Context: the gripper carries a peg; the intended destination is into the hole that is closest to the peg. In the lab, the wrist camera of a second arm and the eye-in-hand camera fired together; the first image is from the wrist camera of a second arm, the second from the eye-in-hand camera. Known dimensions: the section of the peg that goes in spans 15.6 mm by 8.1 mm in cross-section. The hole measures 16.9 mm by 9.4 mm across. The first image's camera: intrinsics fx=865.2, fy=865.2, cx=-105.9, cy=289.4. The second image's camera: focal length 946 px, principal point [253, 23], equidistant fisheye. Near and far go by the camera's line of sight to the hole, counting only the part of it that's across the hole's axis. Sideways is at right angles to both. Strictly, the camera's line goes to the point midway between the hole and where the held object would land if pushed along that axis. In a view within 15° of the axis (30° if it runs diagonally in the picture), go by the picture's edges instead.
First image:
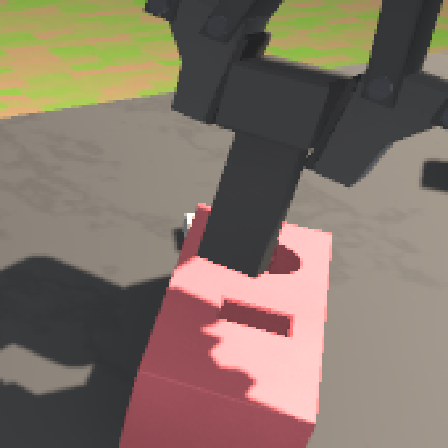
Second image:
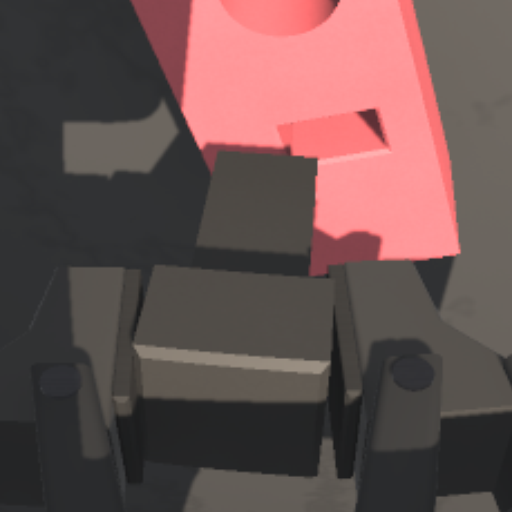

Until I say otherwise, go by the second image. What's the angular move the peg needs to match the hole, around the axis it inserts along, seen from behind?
17 degrees counterclockwise

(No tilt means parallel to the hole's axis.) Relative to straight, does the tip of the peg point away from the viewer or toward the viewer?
away

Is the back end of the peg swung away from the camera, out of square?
No

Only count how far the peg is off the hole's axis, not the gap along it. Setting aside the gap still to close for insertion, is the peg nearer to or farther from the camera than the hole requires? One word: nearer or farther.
nearer

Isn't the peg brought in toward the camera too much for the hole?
Yes

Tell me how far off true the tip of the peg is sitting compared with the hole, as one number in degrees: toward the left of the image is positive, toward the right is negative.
-2°

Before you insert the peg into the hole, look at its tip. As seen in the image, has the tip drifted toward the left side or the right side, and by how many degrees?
The right side, 2 degrees

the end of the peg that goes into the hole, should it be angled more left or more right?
left

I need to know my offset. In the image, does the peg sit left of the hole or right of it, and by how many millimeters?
Left of it, 10.2 mm

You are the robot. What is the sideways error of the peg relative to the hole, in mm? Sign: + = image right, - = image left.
-10.2 mm

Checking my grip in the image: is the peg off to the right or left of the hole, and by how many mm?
Left, 10.2 mm
